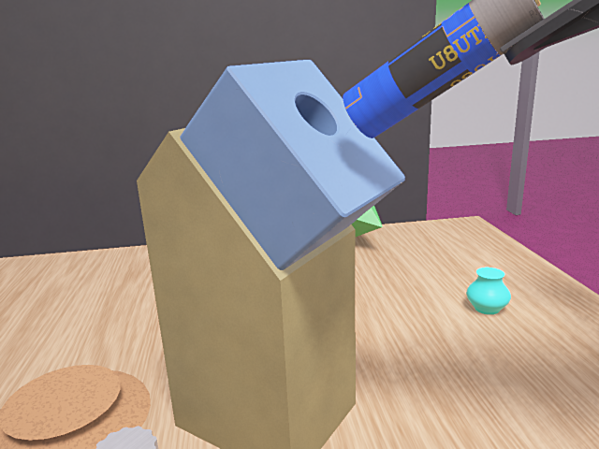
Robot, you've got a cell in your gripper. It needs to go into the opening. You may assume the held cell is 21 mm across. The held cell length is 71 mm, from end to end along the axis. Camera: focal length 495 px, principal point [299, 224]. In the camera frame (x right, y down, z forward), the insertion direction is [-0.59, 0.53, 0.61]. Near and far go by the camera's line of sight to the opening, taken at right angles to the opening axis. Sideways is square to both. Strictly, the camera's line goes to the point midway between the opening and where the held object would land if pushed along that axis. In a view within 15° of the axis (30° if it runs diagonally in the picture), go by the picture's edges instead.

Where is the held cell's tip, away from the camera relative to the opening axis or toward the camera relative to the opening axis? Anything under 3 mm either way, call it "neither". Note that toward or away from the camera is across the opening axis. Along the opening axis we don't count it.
Toward
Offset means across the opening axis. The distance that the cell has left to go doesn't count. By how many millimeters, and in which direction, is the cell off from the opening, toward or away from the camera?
8 mm toward the camera
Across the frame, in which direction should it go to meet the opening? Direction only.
left
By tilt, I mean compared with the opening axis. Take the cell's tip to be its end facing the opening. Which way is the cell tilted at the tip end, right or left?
Left
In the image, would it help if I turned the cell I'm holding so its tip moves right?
Yes
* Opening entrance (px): [317, 113]
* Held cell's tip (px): [358, 116]
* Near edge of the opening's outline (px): [308, 122]
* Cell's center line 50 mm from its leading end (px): [474, 36]
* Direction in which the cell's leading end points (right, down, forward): [-0.73, 0.43, 0.52]
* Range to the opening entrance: 21.7 cm
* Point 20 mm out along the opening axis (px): [347, 80]
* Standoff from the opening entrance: 16 mm
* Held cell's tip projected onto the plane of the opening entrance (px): [333, 142]
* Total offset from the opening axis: 16 mm
